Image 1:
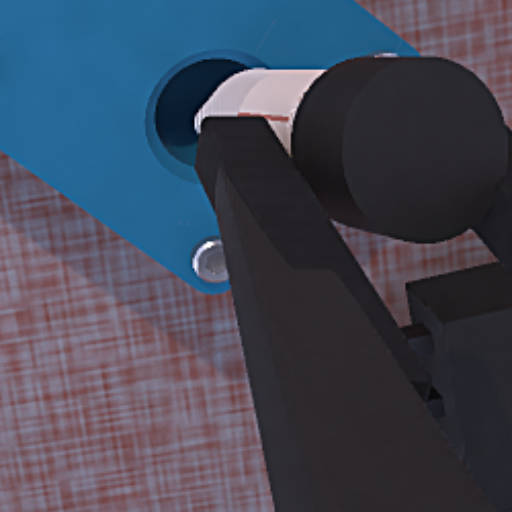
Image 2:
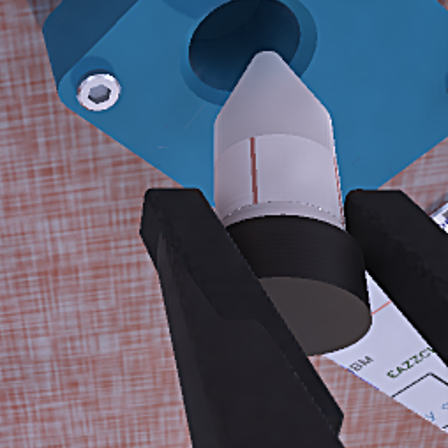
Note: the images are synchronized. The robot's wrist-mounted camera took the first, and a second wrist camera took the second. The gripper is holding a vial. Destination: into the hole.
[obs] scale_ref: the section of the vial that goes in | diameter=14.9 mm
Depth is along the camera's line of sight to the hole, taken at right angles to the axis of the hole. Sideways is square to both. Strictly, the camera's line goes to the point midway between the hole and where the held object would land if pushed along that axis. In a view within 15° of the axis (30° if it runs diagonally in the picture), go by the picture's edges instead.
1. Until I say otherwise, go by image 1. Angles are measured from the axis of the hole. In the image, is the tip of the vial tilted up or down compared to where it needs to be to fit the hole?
down
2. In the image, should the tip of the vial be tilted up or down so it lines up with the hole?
up
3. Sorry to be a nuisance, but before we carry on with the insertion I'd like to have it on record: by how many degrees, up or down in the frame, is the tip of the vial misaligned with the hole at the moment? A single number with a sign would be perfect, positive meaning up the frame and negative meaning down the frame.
-15°
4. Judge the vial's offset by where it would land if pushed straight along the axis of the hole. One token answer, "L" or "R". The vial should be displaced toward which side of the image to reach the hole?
R
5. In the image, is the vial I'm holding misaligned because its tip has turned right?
No
